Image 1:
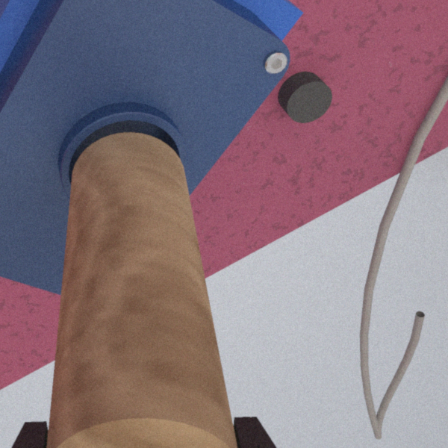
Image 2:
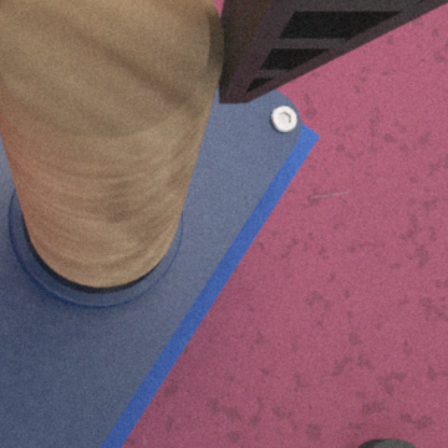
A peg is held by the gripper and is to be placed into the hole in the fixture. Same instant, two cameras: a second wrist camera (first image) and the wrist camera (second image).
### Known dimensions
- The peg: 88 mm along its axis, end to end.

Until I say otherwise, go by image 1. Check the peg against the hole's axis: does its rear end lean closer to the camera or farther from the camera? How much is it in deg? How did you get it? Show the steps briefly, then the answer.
If it were straight, the peg would be seen about 38° from end-on
It's seen about 33° from end-on
Its rear end leans 38 - 33 = 5° closer to the camera, so its tip points farther from the camera
Answer: 5 deg closer
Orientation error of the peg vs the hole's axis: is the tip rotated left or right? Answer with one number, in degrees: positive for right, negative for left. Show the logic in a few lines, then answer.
Tip at (128, 177)
50 mm back along its center line: (134, 312)
If it were straight, that would be at (175, 317)
The difference has a component of 37.0 px left
At about 4.87 px/mm, that's 37.0 / 4.87 = 7.6 mm
Its rear end leans asin(7.6 / 50) = 9° that way, so its tip points right
Answer: 9
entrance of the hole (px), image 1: (124, 169)
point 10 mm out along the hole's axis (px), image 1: (132, 190)
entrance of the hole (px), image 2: (98, 216)
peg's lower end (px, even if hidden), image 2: (102, 212)
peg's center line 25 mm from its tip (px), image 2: (102, 178)
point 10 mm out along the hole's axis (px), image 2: (106, 206)
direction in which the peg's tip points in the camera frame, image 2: [0.00, 0.37, 0.93]
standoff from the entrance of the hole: 4.1 mm
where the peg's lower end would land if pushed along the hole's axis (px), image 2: (98, 216)
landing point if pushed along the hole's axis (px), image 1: (125, 169)
